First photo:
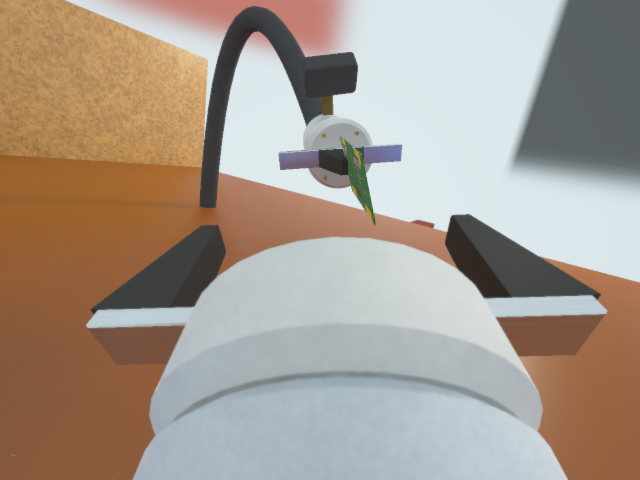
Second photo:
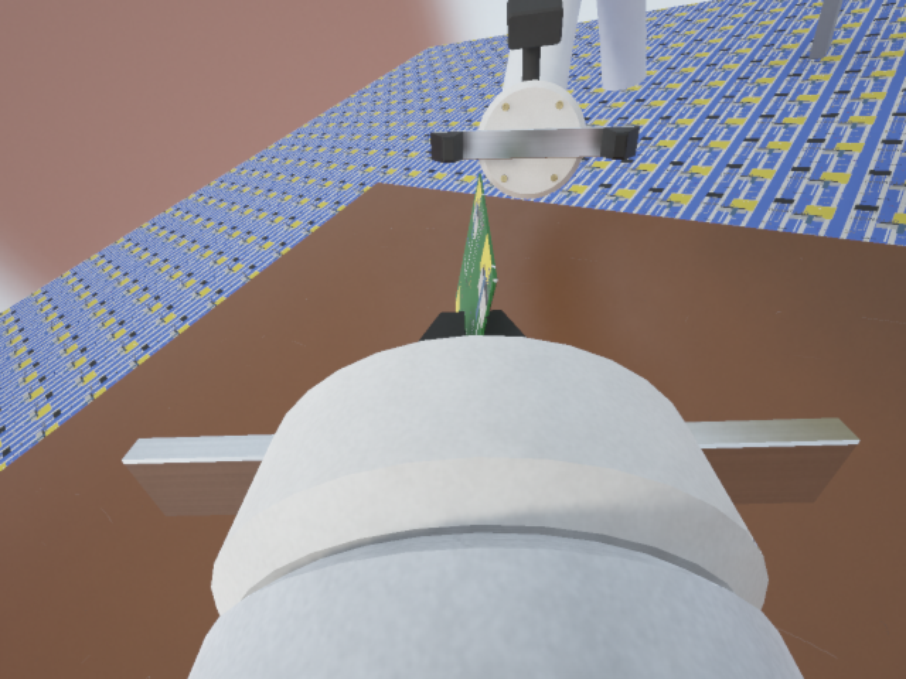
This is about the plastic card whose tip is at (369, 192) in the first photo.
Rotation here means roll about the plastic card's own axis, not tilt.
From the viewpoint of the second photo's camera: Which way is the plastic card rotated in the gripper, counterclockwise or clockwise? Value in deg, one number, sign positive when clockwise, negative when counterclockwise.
+12
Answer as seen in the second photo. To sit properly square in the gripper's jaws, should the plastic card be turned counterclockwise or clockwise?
counterclockwise
